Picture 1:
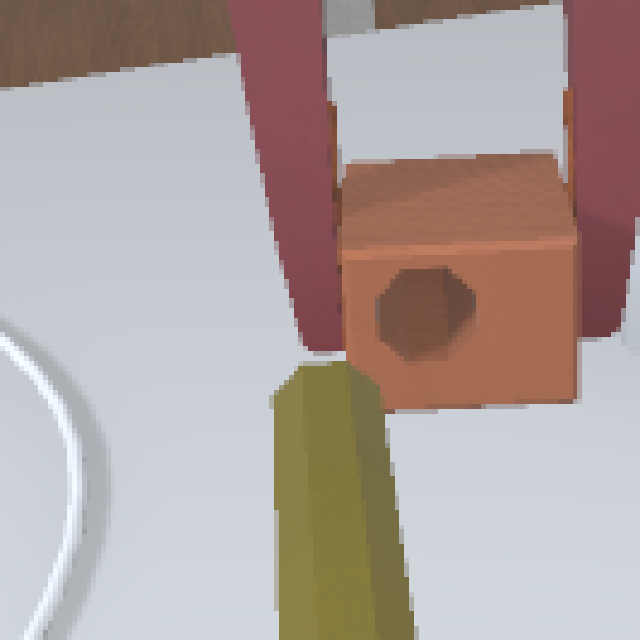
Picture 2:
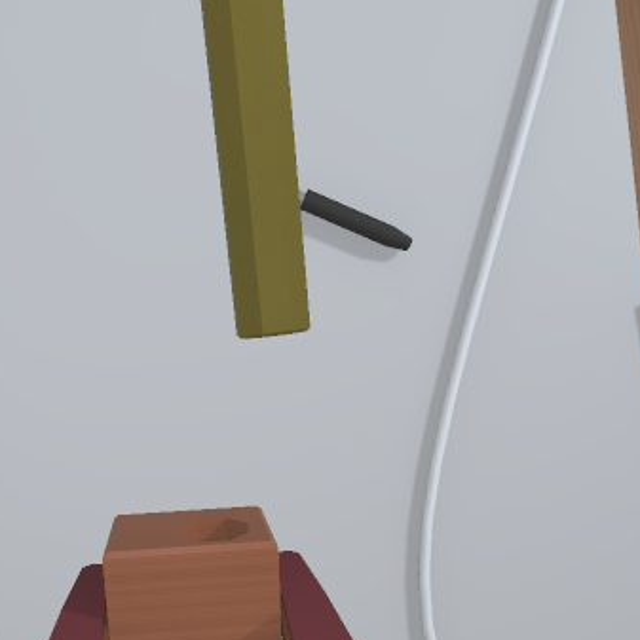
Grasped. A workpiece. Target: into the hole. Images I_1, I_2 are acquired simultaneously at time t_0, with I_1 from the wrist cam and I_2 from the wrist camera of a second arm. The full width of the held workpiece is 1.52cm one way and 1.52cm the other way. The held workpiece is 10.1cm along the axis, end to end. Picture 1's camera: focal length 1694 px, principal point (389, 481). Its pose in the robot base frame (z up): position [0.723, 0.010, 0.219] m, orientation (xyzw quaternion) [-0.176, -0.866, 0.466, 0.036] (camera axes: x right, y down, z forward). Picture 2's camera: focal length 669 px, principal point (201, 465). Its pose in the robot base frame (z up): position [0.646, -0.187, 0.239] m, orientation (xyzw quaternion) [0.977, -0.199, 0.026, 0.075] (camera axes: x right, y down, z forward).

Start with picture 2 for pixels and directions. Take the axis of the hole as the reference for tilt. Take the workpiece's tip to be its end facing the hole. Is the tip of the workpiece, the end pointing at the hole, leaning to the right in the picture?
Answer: Yes

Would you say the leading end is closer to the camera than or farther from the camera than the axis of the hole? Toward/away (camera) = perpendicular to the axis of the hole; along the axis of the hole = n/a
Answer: Closer

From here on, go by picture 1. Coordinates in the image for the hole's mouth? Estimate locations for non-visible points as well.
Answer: (426, 315)

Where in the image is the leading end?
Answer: (327, 408)

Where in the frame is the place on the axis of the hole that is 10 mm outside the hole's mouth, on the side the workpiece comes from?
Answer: (428, 341)

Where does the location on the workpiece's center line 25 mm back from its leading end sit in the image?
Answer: (335, 497)

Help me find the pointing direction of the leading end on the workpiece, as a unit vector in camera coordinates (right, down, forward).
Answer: [-0.07, -0.50, 0.86]

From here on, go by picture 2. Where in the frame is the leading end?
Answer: (273, 335)

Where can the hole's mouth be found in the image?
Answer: (213, 529)

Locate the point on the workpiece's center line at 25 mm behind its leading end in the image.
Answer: (261, 214)

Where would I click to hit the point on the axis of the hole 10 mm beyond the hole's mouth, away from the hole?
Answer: (211, 489)

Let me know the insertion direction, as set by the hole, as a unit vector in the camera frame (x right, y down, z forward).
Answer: [0.06, 0.97, 0.22]

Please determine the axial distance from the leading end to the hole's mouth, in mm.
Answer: 45.5

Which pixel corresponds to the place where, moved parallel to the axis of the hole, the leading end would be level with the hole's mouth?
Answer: (279, 534)

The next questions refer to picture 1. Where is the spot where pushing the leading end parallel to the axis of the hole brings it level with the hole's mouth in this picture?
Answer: (334, 282)

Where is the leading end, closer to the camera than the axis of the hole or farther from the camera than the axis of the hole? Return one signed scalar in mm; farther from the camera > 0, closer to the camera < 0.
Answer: -6.1

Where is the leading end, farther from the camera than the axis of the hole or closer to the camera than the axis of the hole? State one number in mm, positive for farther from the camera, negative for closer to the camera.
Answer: -6.1

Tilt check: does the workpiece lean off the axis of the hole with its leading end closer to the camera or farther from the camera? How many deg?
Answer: 0.6 degrees closer

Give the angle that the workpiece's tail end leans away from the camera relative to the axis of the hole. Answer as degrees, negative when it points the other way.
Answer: 0.6
